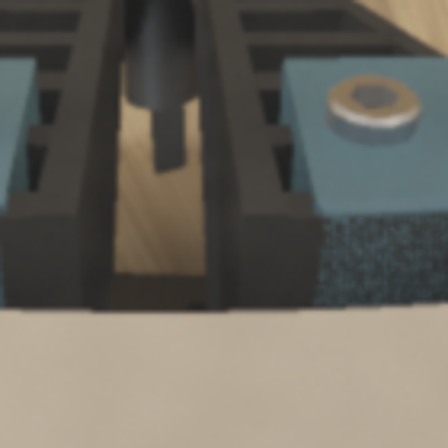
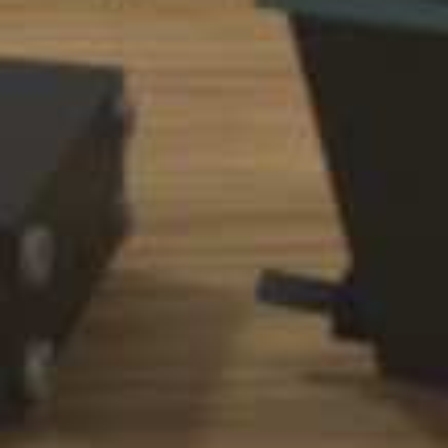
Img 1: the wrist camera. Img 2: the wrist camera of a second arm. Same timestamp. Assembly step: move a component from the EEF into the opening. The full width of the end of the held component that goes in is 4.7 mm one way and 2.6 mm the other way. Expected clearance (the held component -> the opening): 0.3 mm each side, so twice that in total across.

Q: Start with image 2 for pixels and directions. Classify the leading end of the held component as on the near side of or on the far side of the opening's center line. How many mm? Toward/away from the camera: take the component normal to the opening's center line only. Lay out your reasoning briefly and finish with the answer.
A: Image 2: tip at (257, 287), opening at (80, 263)
Image 1: tip at (167, 168), opening at (200, 309)
Let g be the gap along the axis, d the offset away from image 2's camera, and s the offset downward in image 2
s ≈ 0.8 mm
In image 2 it looks 23.4 mm out along the axis: 0.98 g + 0.21 d = 23.4
In image 1 it looks -1.6 mm across the axis (right is positive): -0.77 d + 0.64 s = -1.6
Solving: g = 23.3 mm, d = 2.7 mm
So: Far side, 2.7 mm

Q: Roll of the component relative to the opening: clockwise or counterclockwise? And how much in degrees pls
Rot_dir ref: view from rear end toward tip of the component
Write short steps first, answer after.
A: Across its tip, its midline runs from (253, 299) to (260, 275)
Matched to the opening, that would run from (254, 292) to (260, 282)
So it's rolled about 36° counterclockwise
So: Counterclockwise, 36 degrees
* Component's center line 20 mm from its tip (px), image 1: (160, 29)
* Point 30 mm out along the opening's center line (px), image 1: (173, 133)
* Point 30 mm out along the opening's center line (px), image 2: (306, 285)
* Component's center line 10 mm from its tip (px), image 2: (331, 301)
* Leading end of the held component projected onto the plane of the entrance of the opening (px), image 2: (84, 269)
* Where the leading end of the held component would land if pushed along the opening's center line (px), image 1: (188, 300)
